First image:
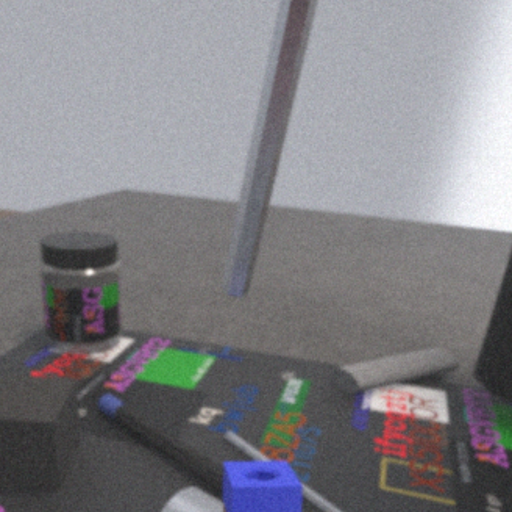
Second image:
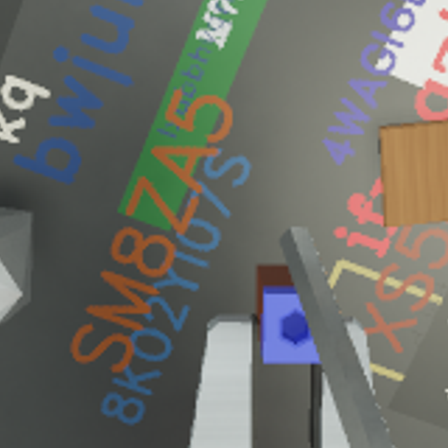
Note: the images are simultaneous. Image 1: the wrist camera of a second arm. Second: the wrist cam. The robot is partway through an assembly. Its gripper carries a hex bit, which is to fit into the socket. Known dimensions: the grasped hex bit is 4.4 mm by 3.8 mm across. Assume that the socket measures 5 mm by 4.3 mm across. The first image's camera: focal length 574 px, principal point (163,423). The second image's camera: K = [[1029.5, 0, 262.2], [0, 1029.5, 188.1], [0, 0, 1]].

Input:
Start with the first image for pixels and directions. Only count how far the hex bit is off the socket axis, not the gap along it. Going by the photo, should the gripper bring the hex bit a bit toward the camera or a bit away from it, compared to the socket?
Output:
A bit toward the camera, 16 mm.
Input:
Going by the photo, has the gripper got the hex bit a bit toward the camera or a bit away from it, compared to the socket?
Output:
A bit away from the camera, 16 mm.
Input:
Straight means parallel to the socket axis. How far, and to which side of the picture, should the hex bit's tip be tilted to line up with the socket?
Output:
11° to the right
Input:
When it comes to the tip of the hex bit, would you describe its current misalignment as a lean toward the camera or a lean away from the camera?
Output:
Away
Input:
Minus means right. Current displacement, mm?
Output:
5 mm
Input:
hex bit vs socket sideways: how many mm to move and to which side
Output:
5 mm, right
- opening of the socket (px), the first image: (260,473)
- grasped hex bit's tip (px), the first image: (234,291)
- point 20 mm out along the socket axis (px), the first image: (266,334)
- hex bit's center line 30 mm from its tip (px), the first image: (281,77)
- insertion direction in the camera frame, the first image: [0.01, 0.96, 0.27]
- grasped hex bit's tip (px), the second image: (295,239)
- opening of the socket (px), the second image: (295,328)
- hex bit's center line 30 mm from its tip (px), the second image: (351,391)
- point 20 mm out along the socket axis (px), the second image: (307,358)
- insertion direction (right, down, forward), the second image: [-0.04, -0.06, 1.00]
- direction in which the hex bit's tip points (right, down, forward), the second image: [-0.16, -0.46, 0.87]
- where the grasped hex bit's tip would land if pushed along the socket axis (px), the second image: (283,221)
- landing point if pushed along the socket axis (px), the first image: (231,440)
